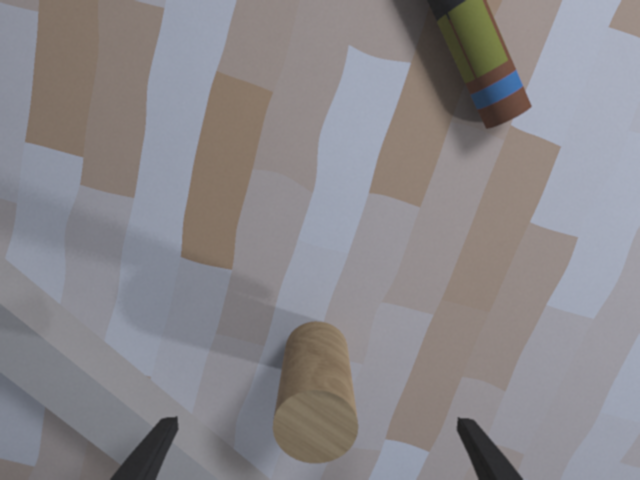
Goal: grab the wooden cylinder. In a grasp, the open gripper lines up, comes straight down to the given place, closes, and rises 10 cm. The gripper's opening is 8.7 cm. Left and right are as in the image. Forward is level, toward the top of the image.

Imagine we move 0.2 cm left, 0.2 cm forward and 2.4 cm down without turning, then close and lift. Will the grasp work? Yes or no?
Yes

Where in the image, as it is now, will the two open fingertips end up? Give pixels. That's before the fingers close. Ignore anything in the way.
[195, 374] and [431, 375]

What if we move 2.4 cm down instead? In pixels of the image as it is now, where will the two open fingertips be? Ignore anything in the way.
[200, 377] and [435, 378]

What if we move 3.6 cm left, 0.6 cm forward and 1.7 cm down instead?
[90, 373] and [339, 374]
